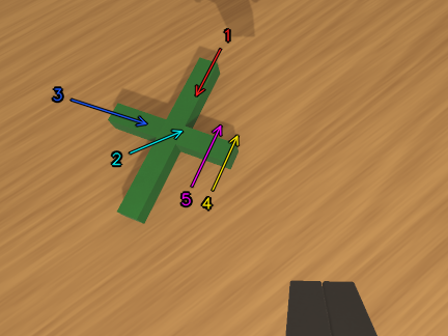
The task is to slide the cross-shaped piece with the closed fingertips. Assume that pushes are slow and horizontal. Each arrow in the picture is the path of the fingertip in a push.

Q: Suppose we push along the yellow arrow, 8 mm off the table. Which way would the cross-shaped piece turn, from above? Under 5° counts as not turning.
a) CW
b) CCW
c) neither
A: b
